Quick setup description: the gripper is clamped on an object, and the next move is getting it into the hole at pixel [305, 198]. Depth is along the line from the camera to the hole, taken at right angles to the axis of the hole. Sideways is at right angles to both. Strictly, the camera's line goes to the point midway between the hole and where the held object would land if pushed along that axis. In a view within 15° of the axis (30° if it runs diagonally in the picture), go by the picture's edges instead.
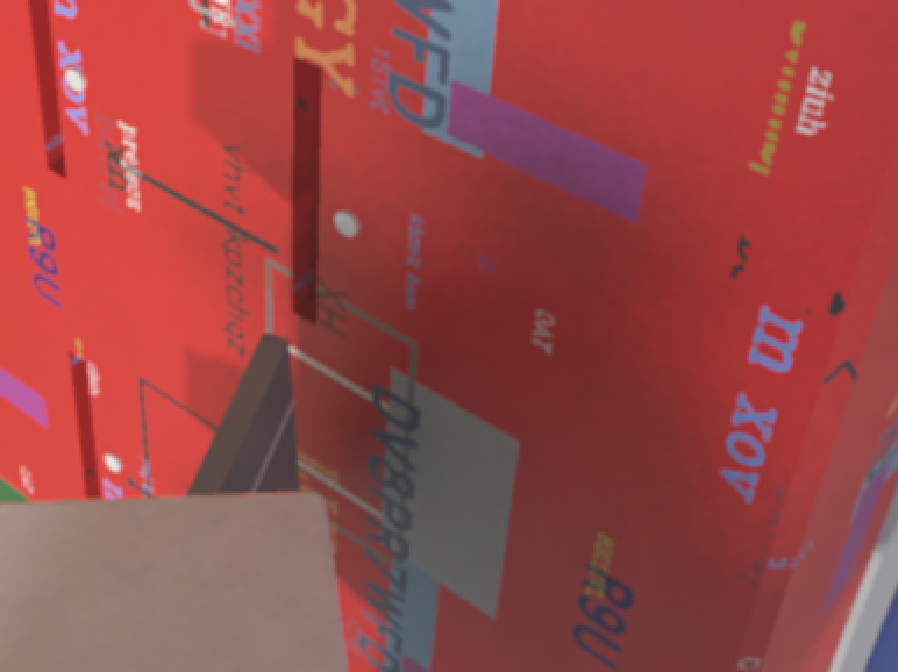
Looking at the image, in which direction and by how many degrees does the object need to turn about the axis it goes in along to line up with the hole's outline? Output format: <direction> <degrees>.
counterclockwise 5
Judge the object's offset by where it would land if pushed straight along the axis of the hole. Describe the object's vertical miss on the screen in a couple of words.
Too far down
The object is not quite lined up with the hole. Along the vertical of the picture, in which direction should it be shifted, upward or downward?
Upward
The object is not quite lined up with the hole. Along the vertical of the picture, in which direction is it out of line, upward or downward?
Downward
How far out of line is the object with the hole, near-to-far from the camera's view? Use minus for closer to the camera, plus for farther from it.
+14 mm
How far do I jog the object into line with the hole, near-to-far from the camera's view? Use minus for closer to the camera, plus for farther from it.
-14 mm
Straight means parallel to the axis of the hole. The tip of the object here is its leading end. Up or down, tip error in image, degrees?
Up 23°
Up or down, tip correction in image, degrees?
Down 23°
